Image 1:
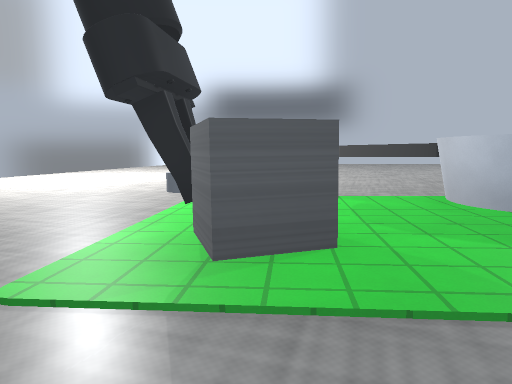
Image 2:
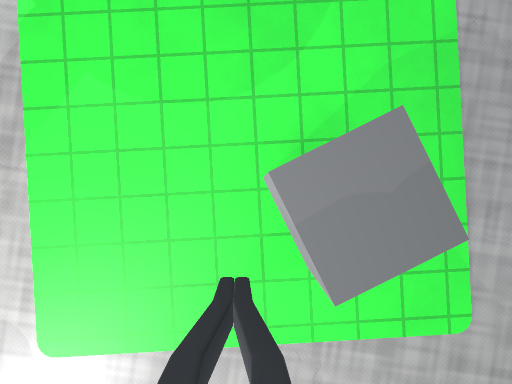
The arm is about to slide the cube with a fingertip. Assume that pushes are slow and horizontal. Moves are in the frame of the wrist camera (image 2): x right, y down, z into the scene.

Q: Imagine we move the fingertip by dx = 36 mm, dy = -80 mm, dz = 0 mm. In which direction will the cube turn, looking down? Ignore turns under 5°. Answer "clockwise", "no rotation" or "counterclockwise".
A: clockwise
